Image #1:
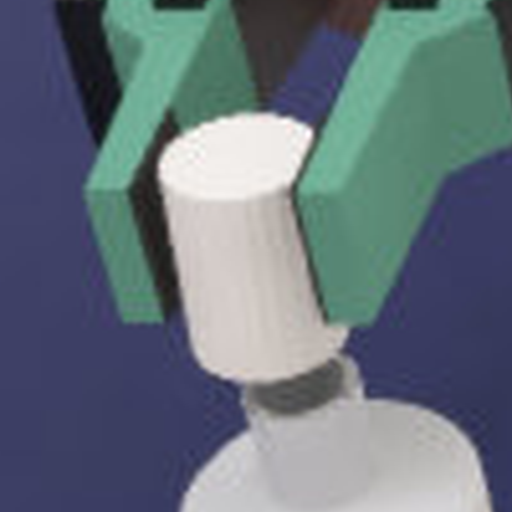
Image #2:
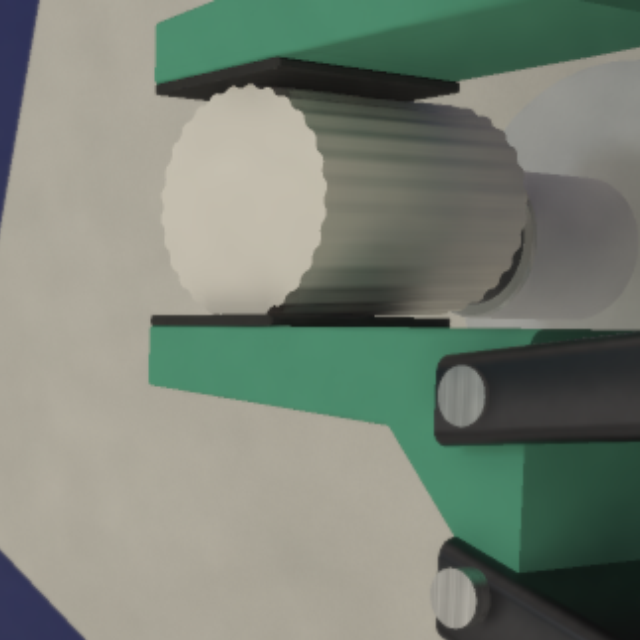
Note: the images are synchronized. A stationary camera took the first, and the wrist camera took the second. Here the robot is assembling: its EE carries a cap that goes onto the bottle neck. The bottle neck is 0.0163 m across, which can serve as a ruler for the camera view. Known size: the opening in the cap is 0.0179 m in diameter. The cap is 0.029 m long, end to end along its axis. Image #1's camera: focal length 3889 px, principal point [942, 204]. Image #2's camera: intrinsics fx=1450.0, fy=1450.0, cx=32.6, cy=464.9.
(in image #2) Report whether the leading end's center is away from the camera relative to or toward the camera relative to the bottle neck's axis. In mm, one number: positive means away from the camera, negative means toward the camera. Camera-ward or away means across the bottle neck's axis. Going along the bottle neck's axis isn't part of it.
-1.1
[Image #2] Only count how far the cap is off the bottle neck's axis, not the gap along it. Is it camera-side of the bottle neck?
Yes.
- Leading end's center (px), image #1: [271, 336]
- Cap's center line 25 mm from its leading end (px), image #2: [272, 205]
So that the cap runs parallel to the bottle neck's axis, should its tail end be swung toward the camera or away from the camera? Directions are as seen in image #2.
Away
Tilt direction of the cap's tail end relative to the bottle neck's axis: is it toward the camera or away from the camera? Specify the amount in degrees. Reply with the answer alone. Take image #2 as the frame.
Toward, 5 degrees
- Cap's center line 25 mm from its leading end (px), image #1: [244, 184]
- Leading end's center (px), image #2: [438, 211]
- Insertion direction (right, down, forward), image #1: [0.10, 0.79, 0.60]
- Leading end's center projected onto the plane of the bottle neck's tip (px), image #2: [485, 215]
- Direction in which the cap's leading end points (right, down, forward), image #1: [0.06, 0.84, 0.54]
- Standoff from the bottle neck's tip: 7.3 mm
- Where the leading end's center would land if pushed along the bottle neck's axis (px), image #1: [282, 376]
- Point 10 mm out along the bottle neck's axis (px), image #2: [409, 239]
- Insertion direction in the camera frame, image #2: [0.85, -0.04, 0.52]
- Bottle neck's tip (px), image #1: [299, 383]
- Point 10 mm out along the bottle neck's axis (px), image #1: [285, 328]
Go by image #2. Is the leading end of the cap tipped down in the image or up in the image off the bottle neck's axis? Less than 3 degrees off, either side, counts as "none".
none
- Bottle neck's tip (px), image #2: [474, 243]
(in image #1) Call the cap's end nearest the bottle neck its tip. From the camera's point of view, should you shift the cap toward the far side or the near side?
The near side
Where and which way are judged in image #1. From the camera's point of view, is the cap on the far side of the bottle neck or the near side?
The far side
